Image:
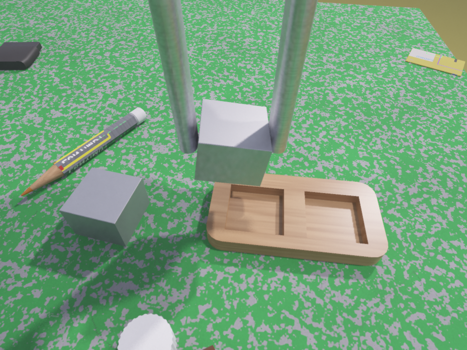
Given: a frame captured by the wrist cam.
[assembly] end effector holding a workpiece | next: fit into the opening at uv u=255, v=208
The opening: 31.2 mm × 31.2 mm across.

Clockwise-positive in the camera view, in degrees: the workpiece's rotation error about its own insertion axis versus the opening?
-7°

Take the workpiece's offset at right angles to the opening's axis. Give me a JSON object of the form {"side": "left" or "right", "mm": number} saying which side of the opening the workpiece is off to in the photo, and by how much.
{"side": "left", "mm": 16.2}

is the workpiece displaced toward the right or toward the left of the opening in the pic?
toward the left

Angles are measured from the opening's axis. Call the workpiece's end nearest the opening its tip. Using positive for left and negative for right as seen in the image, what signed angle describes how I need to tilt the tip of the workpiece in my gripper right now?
-8°

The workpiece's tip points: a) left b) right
a

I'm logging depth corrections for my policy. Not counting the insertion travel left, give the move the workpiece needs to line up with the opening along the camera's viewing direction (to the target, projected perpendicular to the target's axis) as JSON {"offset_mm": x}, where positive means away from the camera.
{"offset_mm": -4.8}

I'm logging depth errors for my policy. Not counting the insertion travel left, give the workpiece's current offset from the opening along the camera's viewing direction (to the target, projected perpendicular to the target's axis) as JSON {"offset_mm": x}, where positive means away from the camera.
{"offset_mm": 4.8}

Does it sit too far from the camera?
Yes.
